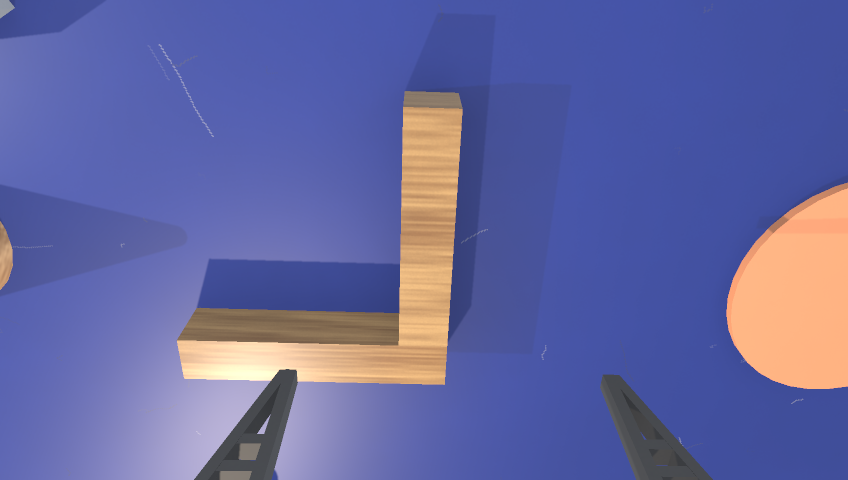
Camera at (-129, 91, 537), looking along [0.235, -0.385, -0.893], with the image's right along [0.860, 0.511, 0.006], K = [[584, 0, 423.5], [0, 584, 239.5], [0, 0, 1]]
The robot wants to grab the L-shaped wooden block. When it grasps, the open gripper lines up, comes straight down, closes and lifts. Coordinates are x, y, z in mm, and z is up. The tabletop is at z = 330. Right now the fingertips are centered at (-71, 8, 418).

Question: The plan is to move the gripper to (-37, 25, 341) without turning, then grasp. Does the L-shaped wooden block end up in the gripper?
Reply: No

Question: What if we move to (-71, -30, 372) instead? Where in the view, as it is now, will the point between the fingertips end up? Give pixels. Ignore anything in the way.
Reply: (387, 364)

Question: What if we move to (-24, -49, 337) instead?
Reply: (464, 387)

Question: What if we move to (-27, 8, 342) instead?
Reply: (535, 294)
